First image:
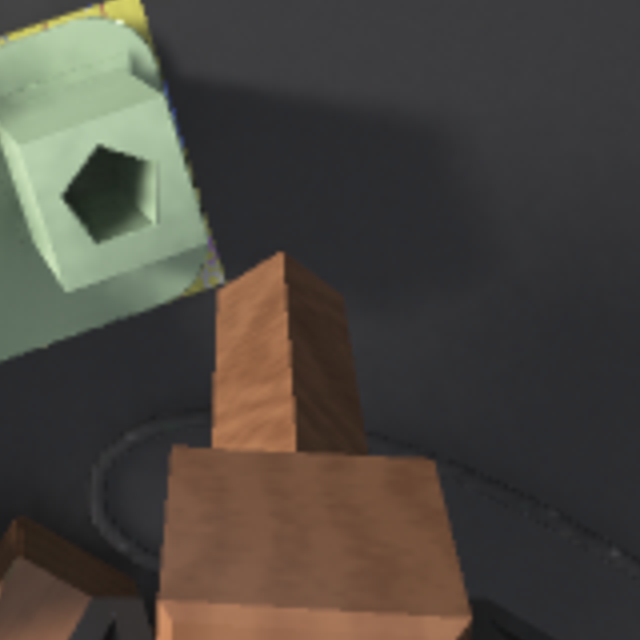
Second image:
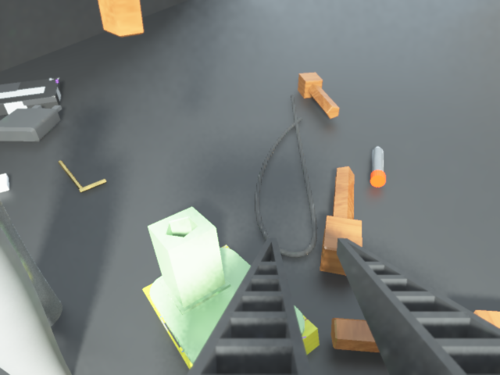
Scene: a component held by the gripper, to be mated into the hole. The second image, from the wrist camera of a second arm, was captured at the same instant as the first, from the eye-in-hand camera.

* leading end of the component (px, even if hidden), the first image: (279, 310)
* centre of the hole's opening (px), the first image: (114, 195)
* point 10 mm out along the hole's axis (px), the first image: (126, 206)
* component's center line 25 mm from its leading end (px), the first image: (283, 391)
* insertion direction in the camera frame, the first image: [-0.11, -0.25, 0.96]
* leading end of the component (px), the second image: (125, 31)
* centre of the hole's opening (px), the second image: (181, 226)
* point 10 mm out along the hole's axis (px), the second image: (177, 210)
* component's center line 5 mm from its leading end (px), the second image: (123, 16)
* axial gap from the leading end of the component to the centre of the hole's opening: 88.7 mm
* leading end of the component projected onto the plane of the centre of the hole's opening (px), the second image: (174, 225)
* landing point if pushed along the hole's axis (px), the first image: (132, 175)
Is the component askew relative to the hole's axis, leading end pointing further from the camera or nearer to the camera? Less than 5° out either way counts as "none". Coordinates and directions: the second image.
further
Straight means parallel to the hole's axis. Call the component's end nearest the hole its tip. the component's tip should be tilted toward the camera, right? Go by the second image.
yes
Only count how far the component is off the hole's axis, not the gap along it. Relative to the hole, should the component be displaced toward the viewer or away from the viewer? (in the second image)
Toward the viewer
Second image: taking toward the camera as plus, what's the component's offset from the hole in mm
-2.8 mm
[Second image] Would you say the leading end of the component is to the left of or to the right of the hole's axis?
left
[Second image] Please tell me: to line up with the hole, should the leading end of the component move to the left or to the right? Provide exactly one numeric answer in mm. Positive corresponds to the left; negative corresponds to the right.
-3.0
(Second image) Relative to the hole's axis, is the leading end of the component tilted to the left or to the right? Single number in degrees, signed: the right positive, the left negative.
-5
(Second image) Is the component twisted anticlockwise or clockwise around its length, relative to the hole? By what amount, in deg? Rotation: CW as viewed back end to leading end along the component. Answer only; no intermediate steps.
clockwise, 18°
